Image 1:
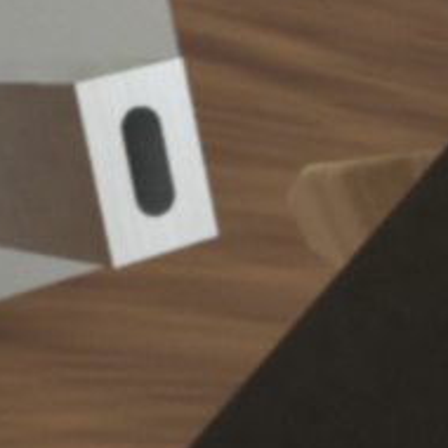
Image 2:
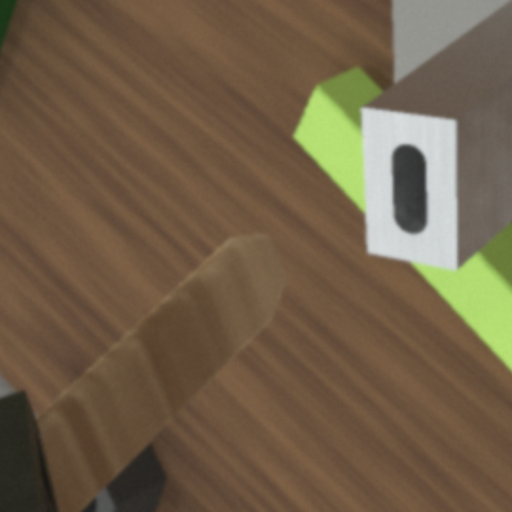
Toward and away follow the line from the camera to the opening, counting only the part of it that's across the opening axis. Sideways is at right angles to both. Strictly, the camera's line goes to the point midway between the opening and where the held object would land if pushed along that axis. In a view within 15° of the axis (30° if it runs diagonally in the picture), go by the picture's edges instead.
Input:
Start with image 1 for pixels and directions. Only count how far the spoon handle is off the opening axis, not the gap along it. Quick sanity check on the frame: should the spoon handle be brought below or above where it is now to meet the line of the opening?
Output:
Above

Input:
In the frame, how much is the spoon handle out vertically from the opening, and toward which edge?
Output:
3.9 mm, toward the bottom edge

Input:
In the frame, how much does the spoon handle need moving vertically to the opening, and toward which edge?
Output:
3.9 mm, toward the top edge

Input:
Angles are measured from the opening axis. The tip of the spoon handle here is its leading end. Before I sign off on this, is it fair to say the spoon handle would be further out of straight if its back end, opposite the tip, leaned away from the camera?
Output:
No

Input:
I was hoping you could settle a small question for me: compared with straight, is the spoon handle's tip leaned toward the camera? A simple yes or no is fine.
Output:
No

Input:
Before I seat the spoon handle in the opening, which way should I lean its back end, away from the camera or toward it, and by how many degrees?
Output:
Away from the camera, by 2 degrees.

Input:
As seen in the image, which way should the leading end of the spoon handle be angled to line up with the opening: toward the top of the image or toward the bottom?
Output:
top

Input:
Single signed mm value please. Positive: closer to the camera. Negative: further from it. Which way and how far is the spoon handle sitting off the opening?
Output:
-1.8

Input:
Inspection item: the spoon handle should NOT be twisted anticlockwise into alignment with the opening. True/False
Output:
True

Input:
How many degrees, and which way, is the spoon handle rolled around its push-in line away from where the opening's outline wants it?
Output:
13° counterclockwise.
